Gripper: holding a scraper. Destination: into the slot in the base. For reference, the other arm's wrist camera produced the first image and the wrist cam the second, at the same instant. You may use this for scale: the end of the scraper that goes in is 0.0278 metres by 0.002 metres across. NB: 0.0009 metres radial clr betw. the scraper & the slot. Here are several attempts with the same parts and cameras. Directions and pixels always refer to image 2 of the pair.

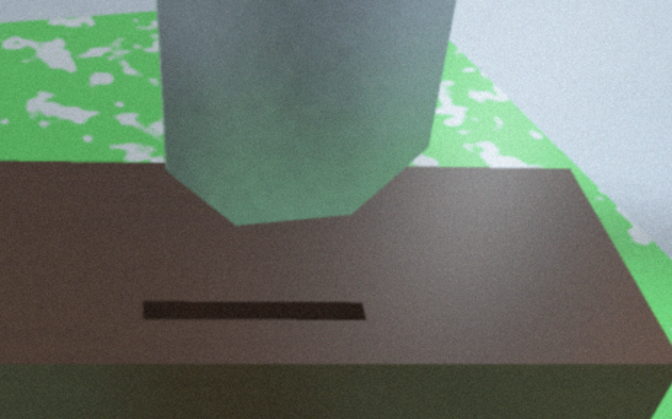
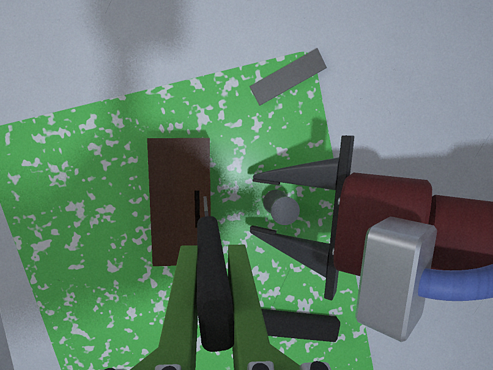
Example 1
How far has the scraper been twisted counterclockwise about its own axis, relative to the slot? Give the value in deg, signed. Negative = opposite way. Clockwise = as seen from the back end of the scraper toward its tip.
5.0

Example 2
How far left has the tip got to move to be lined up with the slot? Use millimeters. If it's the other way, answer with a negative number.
7.3

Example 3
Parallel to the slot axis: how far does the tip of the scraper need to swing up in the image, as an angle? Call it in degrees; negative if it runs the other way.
-3.6
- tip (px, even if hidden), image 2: [206, 212]
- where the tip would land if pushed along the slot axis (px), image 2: [206, 206]
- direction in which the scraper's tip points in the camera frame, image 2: [-0.08, -0.21, 0.98]

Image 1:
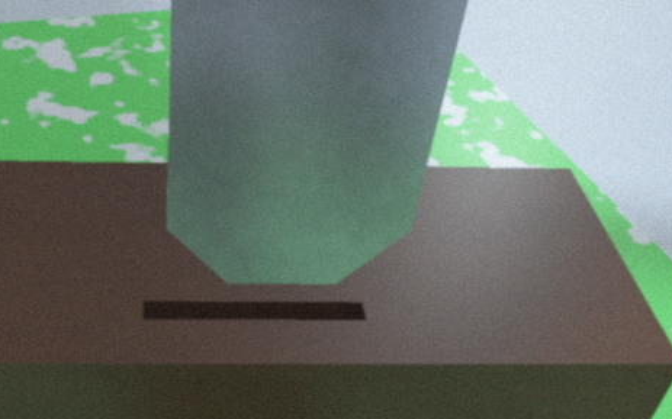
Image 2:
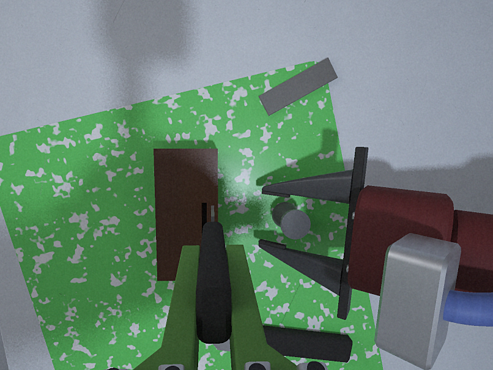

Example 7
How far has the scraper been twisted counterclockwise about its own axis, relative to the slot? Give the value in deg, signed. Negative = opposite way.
0.3

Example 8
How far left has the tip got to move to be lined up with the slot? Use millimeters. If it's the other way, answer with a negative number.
6.3

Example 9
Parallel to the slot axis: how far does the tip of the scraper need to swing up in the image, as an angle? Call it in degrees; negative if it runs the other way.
0.0
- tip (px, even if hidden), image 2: [212, 222]
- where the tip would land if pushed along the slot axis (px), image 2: [212, 219]
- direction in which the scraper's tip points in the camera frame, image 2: [-0.04, -0.11, 0.99]

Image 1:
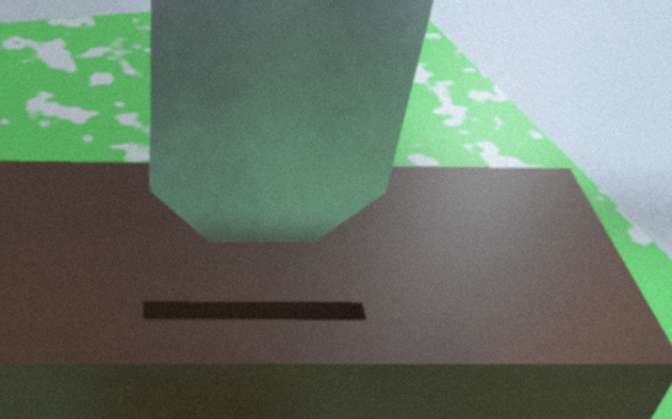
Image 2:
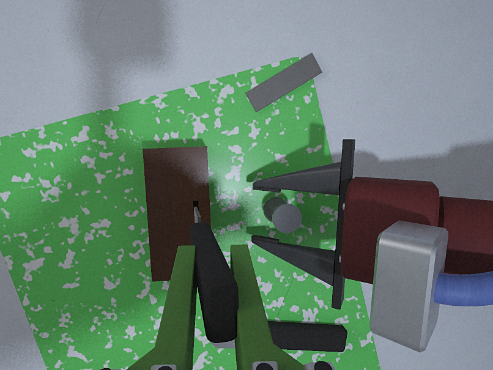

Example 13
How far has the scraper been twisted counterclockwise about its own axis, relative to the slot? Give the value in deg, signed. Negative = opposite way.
0.5

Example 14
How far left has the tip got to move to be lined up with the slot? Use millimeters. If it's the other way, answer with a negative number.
-0.7

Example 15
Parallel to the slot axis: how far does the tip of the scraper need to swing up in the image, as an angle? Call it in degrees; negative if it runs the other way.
0.2
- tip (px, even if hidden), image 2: [195, 223]
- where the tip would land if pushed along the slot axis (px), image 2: [195, 220]
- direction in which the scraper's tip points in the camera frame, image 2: [-0.16, -0.11, 0.98]

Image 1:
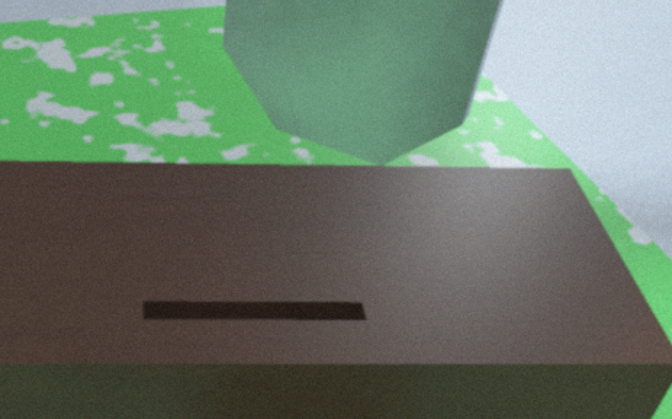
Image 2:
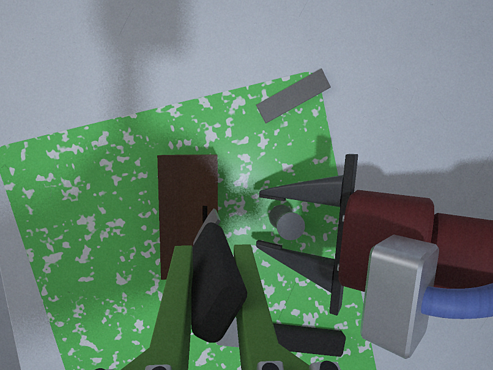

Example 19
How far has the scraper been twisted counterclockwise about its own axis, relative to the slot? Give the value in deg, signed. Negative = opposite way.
-31.2

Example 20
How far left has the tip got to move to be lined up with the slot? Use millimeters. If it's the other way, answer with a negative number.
-0.1

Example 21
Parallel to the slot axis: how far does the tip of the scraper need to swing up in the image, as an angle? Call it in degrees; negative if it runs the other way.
0.3
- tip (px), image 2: [204, 223]
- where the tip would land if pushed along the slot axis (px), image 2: [204, 216]
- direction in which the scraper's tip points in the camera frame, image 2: [-0.10, -0.11, 0.99]

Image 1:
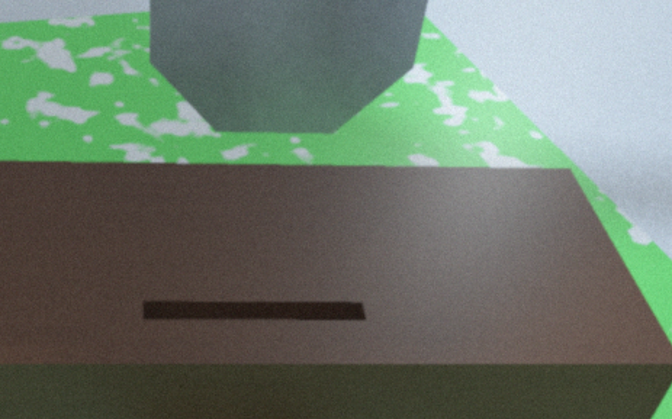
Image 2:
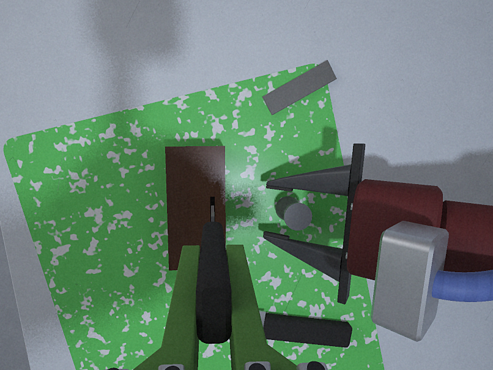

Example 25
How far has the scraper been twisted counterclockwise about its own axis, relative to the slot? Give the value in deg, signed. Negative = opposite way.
0.0

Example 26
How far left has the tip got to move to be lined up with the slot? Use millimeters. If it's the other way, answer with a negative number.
0.0

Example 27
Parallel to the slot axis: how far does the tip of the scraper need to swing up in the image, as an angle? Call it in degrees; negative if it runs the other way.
0.0
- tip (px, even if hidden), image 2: [212, 222]
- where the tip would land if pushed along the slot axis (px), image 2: [212, 214]
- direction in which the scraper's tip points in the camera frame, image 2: [-0.04, -0.11, 0.99]
